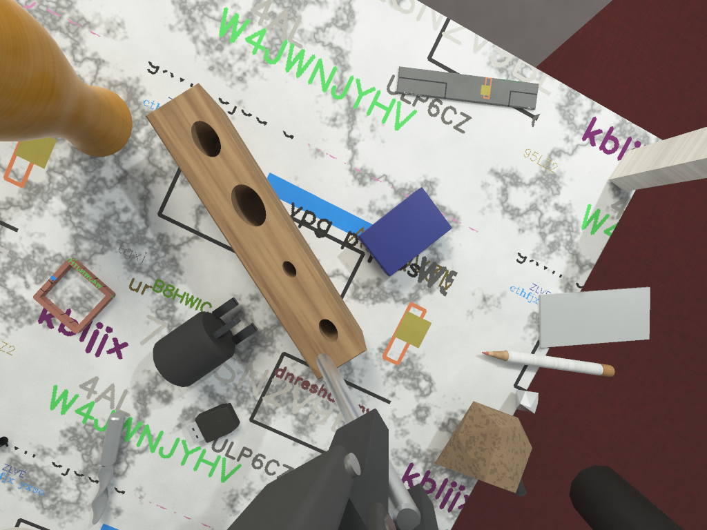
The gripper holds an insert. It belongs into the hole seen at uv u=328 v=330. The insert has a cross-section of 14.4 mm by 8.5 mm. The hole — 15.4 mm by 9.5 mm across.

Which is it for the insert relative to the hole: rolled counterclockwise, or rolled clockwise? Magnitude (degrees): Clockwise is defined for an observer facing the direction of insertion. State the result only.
0 deg

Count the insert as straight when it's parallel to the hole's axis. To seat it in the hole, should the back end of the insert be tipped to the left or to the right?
left

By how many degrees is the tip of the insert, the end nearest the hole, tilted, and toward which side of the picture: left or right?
20° to the left

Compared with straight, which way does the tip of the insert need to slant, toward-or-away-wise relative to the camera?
Away from the camera

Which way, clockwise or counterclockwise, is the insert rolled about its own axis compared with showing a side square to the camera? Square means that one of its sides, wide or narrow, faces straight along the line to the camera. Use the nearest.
counterclockwise

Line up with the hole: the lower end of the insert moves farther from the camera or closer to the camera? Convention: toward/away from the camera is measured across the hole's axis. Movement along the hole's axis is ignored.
closer

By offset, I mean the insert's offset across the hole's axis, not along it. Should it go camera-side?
Yes.
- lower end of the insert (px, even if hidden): (324,362)
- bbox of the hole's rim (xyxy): [318, 319, 338, 341]
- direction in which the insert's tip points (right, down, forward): [-0.36, -0.25, 0.90]
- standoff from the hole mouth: 10.6 mm
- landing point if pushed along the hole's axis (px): (325,355)
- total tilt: 21 deg
